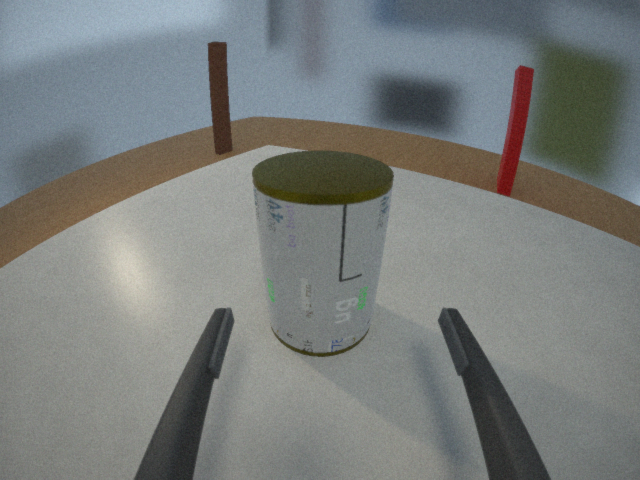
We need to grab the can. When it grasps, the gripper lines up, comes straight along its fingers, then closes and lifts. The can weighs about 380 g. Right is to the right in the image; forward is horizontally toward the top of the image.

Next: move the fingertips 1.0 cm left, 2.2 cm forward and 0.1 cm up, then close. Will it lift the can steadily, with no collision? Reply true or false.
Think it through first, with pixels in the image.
Open fingertips: (225, 283) and (412, 285)
Their height above the table: 5.6 cm
Way in: clear.
The fingers overlap it by 0.7 cm from their tips.
They meet a corner or a slope.
That's too steep for friction to hold.
Answer: false
